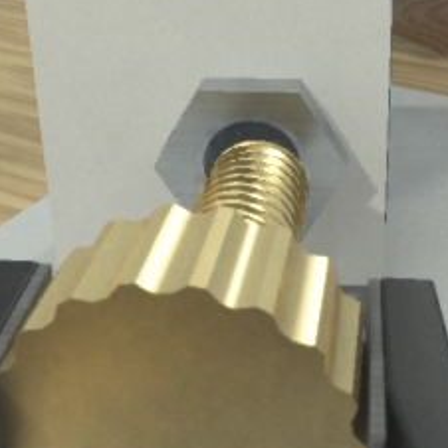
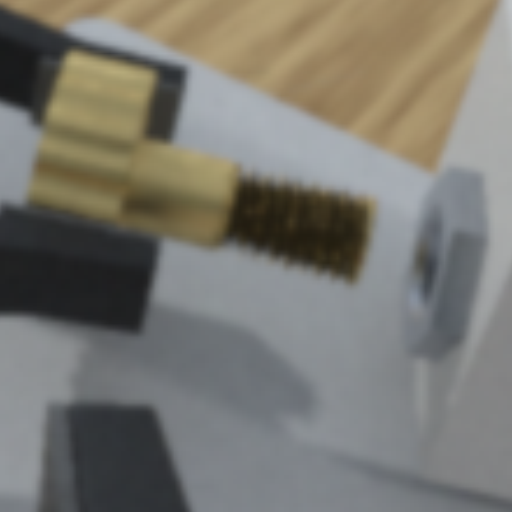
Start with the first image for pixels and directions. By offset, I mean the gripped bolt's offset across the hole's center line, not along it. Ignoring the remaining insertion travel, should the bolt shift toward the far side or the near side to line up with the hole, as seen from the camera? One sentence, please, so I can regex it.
It should shift toward the far side.

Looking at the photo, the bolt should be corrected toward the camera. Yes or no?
No

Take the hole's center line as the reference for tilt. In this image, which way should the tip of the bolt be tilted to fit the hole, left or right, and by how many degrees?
Left, 3 degrees

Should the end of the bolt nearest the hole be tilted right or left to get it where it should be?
left

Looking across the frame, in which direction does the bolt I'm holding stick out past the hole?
To the right.
